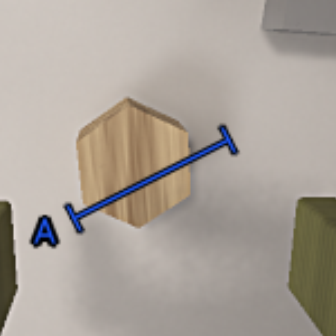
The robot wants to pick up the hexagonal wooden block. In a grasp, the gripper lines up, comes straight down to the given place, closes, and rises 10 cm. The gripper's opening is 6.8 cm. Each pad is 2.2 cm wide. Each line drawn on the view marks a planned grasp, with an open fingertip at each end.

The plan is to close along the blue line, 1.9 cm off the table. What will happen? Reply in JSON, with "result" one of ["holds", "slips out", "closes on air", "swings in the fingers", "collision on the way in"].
{"result": "holds"}
